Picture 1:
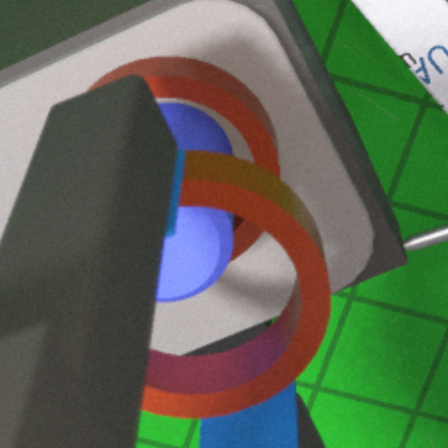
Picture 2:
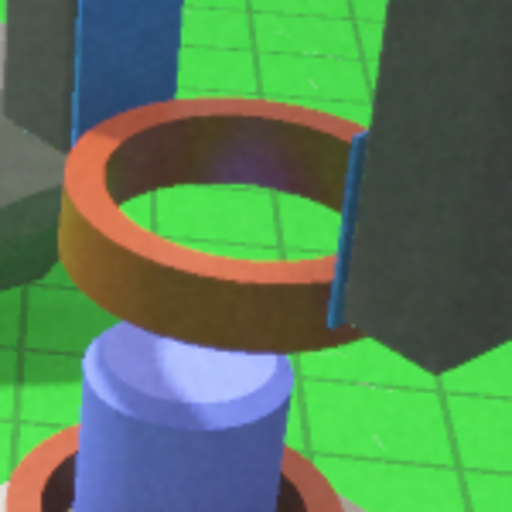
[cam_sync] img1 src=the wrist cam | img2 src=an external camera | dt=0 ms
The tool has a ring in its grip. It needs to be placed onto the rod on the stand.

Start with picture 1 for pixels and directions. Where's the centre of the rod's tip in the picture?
[159, 246]
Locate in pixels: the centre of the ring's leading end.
[192, 267]
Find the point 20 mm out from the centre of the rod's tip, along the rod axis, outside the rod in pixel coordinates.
[150, 324]
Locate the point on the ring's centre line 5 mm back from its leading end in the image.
[191, 287]
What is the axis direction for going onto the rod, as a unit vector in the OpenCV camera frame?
[0.05, -0.30, 0.95]
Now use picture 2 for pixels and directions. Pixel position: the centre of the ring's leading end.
[237, 254]
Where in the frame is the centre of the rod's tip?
[189, 354]
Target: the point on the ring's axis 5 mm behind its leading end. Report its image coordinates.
[243, 214]
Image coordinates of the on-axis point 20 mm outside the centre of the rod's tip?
[206, 193]
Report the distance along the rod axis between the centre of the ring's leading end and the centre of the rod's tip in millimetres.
10.2 mm
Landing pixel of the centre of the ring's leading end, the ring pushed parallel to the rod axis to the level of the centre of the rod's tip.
[227, 334]
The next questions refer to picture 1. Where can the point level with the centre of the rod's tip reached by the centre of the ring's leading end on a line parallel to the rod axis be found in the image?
[194, 230]
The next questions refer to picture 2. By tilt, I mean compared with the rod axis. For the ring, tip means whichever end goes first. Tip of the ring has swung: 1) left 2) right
1
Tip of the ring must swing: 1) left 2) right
2
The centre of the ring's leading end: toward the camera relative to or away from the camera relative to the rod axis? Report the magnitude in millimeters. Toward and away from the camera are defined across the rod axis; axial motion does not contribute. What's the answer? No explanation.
4.5 mm away
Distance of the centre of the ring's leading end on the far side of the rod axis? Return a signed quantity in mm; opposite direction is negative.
+4.5
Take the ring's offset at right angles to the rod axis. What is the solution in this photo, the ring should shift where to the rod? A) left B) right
A
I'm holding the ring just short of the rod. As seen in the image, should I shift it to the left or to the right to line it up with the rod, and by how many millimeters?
To the left, 3.8 mm
